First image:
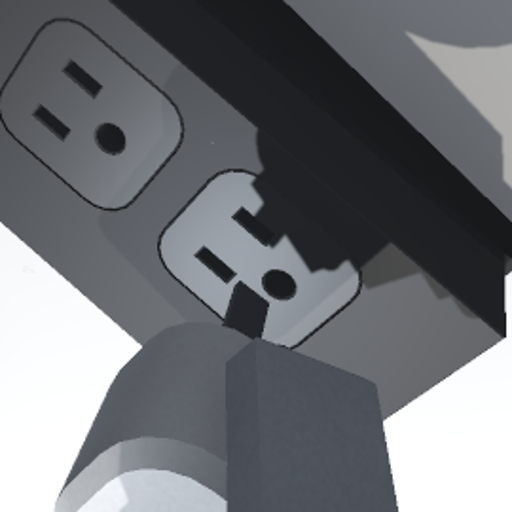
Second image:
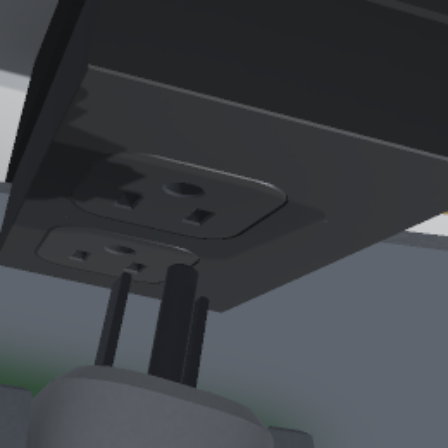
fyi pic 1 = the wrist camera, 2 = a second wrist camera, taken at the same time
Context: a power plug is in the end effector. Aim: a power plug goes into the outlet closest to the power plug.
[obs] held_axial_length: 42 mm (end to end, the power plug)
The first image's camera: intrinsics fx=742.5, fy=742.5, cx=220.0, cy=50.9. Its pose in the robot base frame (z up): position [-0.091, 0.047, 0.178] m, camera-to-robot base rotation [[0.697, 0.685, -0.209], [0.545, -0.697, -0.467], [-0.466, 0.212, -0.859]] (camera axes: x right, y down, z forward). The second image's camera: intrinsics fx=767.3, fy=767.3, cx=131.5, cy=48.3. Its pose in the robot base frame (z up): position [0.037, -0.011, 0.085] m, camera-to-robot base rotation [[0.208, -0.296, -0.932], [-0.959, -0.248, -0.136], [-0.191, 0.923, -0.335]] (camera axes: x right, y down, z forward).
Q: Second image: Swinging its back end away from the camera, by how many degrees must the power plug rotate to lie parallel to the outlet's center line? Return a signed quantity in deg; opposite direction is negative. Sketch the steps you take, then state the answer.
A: If it were straight, the power plug would be seen about 76° from end-on
It's seen about 70° from end-on
Its back end leans 76 - 70 = 6° toward the camera, so its tip points away from the camera
Answer: 6
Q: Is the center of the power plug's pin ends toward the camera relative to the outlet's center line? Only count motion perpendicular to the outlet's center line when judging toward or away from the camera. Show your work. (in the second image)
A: The second image: tip at (170, 280), outlet at (172, 200)
The first image: tip at (253, 332), outlet at (255, 264)
Let g be the gap along the axis, d the offset away from the second image's camera, and s the offset to the right in the second image
s ≈ 1.3 mm
In the second image it looks 11.8 mm out along the axis: 0.94 g + 0.33 d = 11.8
In the first image it looks 4.9 mm across the axis (right is positive): -1.0 d = 4.9
Solving: g = 14.3 mm, d = -4.9 mm
Answer: Yes
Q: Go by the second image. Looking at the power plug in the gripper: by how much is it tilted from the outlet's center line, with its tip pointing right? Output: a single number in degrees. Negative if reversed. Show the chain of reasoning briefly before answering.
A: Tip at (170, 280)
20 mm back along its center line: (145, 421)
If it were straight, that would be at (153, 425)
The difference has a component of 8.6 px left
At about 7.3 px/mm, that's 8.6 / 7.3 = 1.2 mm
Its back end leans asin(1.2 / 20) = 3° that way, so its tip points right
Answer: 3
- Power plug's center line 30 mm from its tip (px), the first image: (215, 487)
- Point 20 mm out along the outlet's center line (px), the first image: (219, 336)
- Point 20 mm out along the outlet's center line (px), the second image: (157, 325)
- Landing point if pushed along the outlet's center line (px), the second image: (181, 191)
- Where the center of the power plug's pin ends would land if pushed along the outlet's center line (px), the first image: (276, 281)
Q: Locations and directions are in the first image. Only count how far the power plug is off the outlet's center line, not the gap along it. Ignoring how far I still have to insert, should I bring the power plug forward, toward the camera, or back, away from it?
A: I should bring it forward.
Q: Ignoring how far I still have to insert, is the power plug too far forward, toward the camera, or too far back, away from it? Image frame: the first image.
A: It's too far back.
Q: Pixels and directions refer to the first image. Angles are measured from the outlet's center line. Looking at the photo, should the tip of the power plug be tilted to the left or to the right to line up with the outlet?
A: To the right.
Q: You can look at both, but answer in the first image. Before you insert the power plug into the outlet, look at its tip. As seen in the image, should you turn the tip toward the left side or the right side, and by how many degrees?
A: The right side, 7 degrees
